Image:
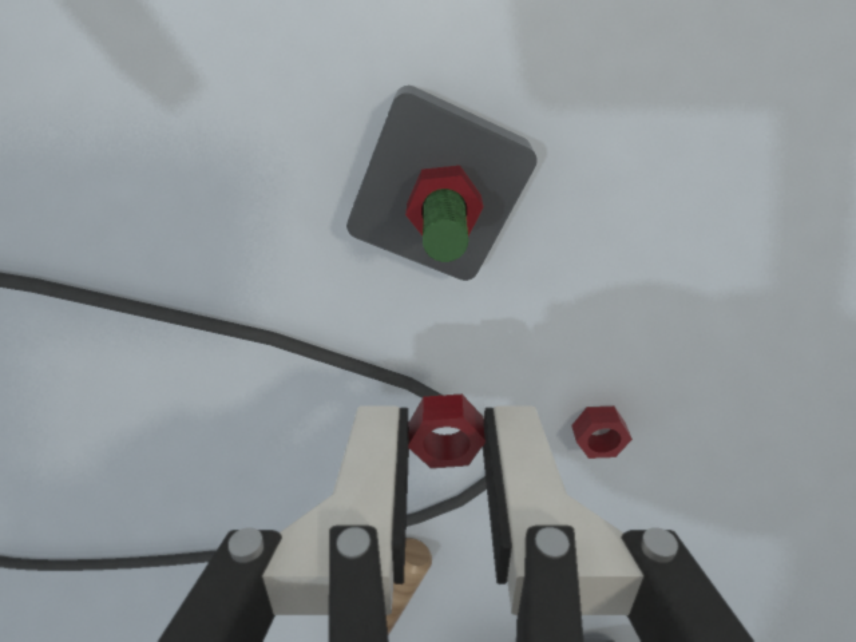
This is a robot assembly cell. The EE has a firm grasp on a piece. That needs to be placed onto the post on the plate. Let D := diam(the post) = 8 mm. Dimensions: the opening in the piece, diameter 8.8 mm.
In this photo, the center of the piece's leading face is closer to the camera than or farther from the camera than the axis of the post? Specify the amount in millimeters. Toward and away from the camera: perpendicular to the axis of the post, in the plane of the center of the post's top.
36.0 mm farther
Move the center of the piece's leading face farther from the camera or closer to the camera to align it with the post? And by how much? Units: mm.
36.0 mm closer
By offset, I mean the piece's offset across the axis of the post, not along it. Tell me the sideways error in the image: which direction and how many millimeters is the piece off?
Left, 0.8 mm
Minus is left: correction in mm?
0.8 mm
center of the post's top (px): (445, 242)
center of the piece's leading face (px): (445, 418)
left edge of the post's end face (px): (422, 242)
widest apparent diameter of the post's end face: 46 px
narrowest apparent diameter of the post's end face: 42 px
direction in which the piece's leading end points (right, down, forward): [0.00, -0.57, 0.82]
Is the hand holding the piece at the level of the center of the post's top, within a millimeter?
no
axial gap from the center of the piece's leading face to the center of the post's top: 3.6 mm
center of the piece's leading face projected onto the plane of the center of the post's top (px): (445, 406)
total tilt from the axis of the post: 2°
